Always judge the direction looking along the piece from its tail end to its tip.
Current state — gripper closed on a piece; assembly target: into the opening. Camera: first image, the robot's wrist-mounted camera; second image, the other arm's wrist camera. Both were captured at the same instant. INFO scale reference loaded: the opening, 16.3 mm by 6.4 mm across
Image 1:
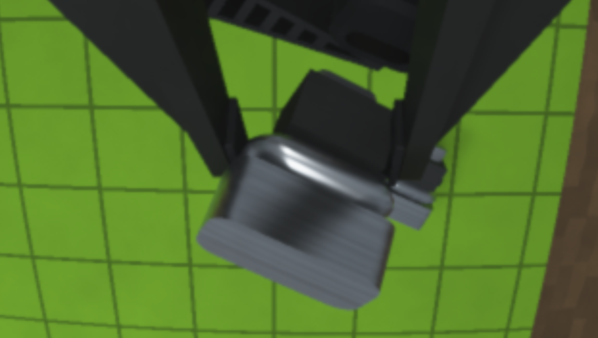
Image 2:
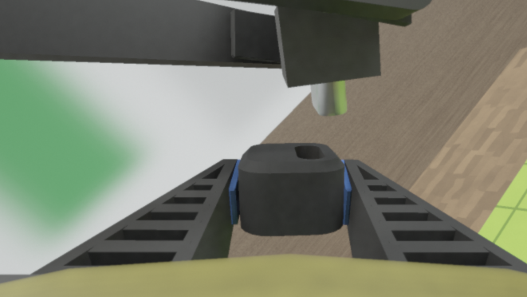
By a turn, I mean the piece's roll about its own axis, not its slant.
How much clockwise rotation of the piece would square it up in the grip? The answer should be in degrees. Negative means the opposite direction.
-24.7
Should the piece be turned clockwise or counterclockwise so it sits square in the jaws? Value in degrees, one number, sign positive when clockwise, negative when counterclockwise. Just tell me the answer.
-24.7
